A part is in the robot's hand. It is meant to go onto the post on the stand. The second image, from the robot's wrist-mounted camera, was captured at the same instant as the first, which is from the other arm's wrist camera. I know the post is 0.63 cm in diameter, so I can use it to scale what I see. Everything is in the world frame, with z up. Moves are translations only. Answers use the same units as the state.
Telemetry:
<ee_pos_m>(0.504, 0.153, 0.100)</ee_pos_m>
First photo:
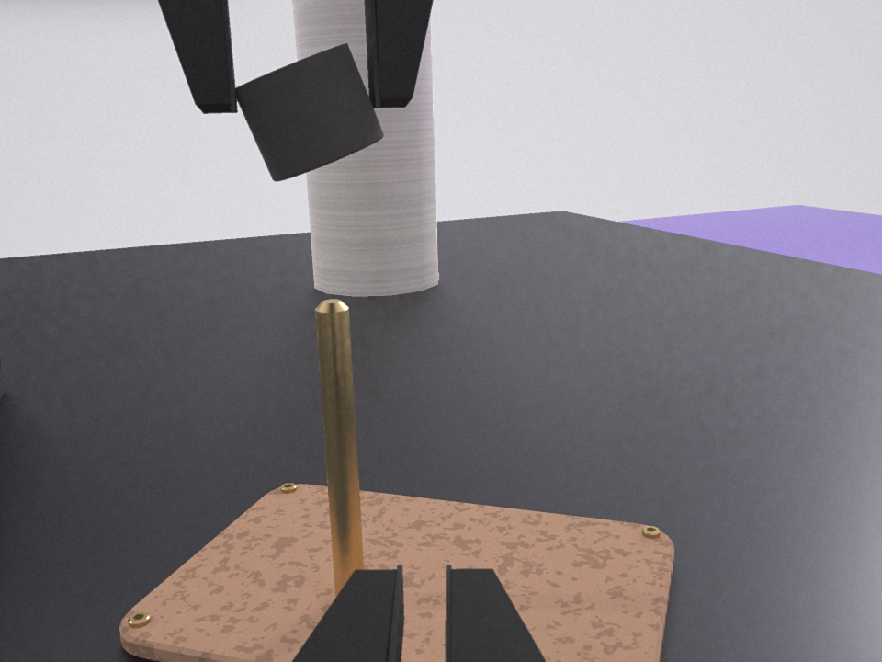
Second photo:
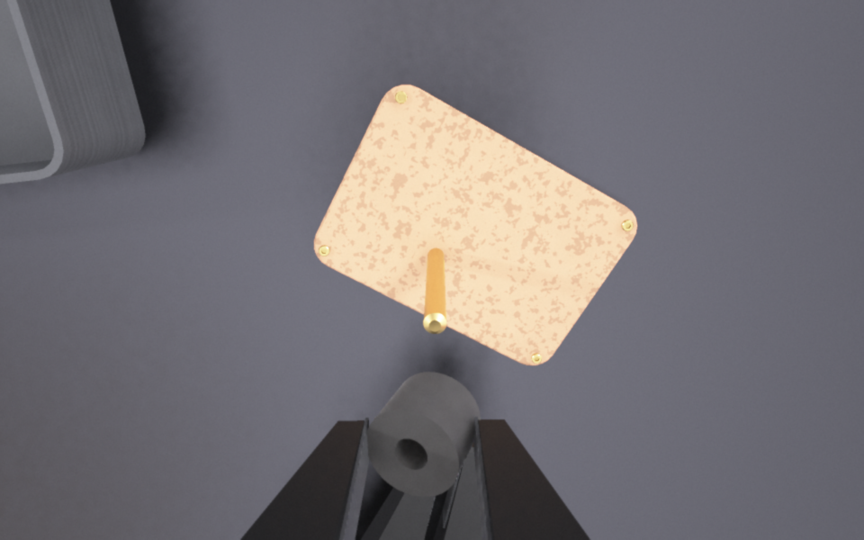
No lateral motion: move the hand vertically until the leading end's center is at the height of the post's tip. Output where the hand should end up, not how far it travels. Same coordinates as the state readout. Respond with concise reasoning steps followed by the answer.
Now at (0.504, 0.153, 0.100)
Move by (0.000, 0.000, -0.027)
x: 0.504 + 0.000 = 0.504
y: 0.153 + 0.000 = 0.153
z: 0.100 - 0.027 = 0.073
So: (0.504, 0.153, 0.073)
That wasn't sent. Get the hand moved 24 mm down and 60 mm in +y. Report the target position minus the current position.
(0.000, 0.060, -0.024)
